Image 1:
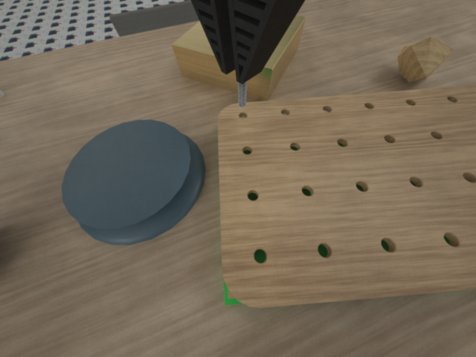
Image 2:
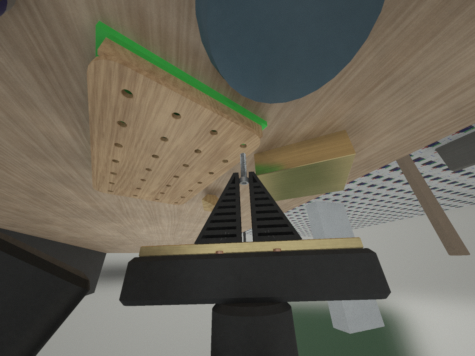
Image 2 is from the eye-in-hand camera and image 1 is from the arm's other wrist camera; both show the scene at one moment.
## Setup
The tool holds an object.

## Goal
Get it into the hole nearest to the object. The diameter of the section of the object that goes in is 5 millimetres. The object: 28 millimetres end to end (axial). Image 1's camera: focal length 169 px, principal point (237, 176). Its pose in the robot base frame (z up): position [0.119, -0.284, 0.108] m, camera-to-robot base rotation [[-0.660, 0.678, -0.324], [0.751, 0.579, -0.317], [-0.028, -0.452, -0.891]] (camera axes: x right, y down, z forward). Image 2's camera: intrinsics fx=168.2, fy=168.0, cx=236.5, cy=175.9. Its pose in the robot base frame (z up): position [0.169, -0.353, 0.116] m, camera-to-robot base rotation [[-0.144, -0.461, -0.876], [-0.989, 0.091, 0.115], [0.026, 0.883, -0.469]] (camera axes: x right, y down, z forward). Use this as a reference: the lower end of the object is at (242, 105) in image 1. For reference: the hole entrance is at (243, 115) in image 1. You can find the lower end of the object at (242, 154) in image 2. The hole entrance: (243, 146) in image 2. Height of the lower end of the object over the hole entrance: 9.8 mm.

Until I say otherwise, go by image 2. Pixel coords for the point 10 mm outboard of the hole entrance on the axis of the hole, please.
(243, 155)
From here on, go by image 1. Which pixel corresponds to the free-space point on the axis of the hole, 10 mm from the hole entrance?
(243, 103)
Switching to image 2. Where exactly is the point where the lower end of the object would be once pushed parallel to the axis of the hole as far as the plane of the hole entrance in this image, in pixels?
(242, 145)
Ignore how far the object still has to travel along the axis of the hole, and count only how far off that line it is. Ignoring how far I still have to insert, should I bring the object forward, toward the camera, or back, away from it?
I should bring it back.
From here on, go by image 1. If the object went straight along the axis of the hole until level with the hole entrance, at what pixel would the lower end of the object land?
(242, 116)
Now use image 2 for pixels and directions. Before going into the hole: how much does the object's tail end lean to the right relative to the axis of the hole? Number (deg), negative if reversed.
-0.4
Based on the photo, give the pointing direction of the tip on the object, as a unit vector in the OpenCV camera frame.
[-0.02, -0.88, 0.47]
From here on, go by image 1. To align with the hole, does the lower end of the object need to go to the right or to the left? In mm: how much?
0.5 mm right
